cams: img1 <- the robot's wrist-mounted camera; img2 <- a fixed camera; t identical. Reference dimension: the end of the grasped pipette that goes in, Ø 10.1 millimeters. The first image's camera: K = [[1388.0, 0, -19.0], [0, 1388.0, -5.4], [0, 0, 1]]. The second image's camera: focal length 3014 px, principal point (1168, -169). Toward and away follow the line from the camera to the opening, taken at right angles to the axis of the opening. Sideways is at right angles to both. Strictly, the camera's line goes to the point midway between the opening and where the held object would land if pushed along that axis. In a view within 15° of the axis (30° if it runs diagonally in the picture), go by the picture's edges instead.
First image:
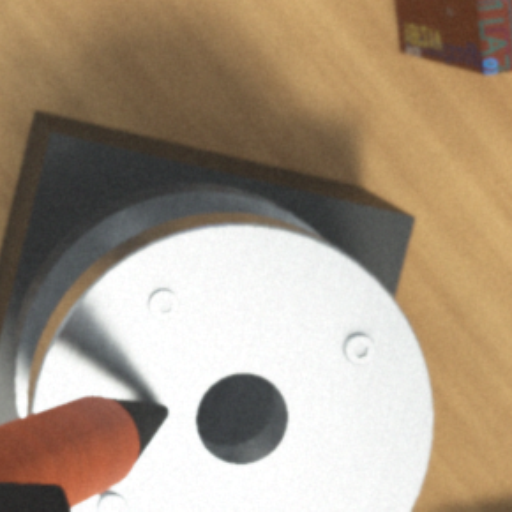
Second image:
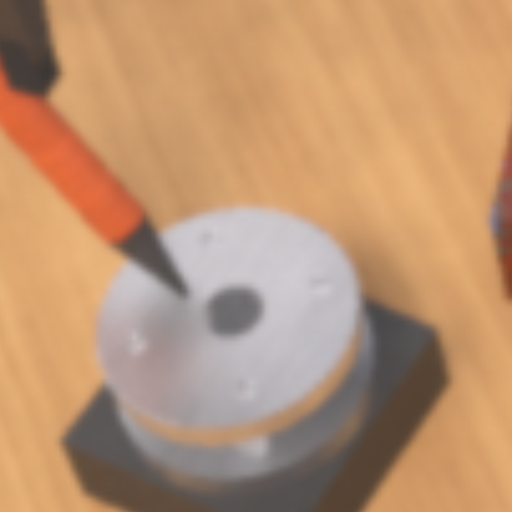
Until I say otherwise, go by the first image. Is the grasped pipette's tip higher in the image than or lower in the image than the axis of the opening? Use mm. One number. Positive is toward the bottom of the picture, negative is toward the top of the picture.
-1.4

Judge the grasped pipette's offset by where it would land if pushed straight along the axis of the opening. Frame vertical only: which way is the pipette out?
Toward the top

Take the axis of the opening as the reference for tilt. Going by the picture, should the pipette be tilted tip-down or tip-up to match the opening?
tip-up

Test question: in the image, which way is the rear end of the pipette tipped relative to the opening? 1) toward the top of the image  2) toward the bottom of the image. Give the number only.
1

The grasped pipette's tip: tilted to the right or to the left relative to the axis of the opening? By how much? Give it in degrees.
31.1 deg right

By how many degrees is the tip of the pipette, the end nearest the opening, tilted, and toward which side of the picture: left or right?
31.1° to the right

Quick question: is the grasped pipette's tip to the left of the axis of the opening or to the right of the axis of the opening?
Left

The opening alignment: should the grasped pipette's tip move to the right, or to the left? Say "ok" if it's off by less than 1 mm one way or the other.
Right

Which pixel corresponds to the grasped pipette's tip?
(163, 411)

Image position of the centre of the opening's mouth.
(242, 418)

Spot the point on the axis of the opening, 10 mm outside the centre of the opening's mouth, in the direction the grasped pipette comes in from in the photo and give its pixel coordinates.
(262, 447)

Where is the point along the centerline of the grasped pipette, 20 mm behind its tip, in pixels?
(104, 437)

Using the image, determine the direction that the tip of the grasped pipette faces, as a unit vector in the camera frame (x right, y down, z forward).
[0.46, 0.11, 0.88]

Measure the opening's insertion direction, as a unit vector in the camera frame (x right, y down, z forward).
[-0.06, -0.05, 1.00]

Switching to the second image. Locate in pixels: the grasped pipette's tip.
(187, 295)

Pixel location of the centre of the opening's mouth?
(233, 311)

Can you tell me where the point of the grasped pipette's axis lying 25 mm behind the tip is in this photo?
(115, 215)

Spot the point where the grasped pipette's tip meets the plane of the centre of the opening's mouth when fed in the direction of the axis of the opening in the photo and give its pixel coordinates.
(187, 297)

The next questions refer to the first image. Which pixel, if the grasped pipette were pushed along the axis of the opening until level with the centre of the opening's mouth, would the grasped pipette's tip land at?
(162, 409)

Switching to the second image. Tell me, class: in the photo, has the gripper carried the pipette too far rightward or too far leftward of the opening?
It has carried it too far leftward.

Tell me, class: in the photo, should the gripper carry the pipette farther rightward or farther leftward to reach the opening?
It should carry it farther rightward.

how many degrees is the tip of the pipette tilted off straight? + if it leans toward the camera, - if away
+27.3°
